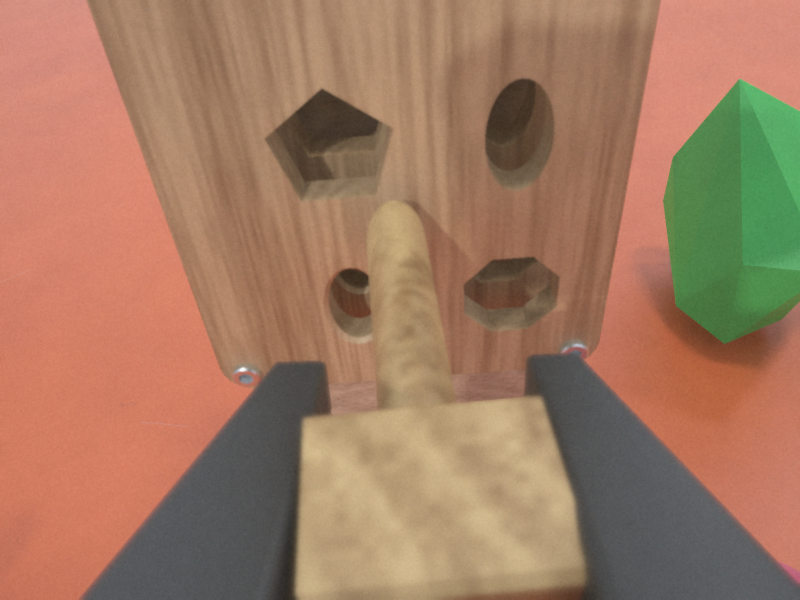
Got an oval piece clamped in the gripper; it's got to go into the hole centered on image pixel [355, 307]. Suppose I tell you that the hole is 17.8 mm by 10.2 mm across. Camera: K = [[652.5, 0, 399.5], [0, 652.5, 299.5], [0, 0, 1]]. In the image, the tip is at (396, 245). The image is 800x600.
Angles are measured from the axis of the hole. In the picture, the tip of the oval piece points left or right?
left

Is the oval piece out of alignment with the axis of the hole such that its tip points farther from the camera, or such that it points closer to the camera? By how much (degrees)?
0°

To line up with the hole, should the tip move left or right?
left

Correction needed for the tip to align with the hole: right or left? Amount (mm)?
7 mm left

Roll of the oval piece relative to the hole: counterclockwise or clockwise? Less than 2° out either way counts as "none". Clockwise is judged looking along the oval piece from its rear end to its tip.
none

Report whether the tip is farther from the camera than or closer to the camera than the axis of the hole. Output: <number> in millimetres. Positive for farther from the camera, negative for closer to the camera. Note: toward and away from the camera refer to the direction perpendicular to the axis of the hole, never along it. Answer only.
-18

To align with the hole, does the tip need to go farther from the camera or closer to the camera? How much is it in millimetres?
18 mm farther
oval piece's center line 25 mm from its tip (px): (409, 349)
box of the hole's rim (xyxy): [328, 271, 381, 340]
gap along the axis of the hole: 5 mm
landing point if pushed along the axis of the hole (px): (395, 228)
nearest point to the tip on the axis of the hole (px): (354, 324)
